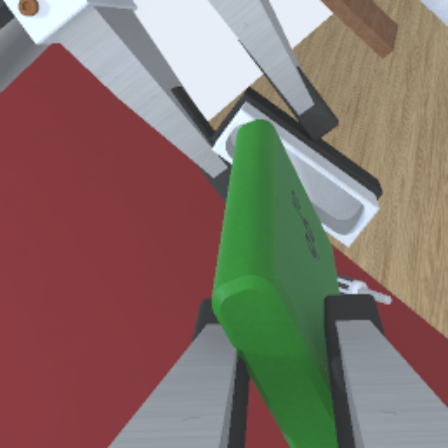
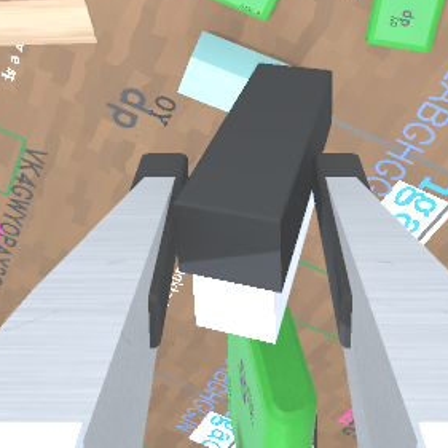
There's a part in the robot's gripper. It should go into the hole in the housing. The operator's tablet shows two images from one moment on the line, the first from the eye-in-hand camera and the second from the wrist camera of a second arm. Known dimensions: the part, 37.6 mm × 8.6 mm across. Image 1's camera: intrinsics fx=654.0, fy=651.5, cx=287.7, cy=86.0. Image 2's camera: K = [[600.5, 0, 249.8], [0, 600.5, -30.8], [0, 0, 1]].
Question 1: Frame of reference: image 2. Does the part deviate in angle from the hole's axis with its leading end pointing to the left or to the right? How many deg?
right, 2.8°
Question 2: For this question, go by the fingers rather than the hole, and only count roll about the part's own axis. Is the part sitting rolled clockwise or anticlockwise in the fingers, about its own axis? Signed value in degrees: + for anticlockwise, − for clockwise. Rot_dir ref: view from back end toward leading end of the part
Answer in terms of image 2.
22.8
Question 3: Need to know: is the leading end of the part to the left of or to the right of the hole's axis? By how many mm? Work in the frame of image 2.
left, 0.8 mm
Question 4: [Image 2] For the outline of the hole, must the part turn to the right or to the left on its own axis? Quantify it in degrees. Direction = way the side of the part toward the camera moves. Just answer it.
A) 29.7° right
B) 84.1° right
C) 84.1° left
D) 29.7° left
D
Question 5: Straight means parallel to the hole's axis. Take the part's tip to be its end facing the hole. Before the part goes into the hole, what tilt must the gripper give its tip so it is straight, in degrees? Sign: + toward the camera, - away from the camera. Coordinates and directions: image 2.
-8.3°
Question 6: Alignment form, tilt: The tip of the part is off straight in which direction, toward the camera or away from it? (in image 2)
The tip is off straight by 8.3° toward the camera.
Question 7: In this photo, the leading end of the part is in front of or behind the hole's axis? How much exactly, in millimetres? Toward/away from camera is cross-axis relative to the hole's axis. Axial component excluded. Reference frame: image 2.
in front, 2.2 mm
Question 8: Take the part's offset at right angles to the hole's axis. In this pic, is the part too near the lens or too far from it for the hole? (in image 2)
Too near
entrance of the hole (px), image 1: (296,179)
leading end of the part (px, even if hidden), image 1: (285,192)
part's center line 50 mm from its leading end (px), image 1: (291,345)
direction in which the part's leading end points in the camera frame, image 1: [-0.02, -0.29, 0.96]
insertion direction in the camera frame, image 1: [0.03, -0.15, 0.99]
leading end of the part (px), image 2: (267,309)
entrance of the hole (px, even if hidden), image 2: (269,238)
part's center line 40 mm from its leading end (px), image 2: (262,430)
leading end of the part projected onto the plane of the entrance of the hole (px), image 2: (265,248)
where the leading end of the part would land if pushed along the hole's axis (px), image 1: (287,174)
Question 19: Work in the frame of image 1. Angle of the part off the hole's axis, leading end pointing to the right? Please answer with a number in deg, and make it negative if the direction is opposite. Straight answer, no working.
-3.5
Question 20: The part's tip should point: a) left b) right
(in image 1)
b
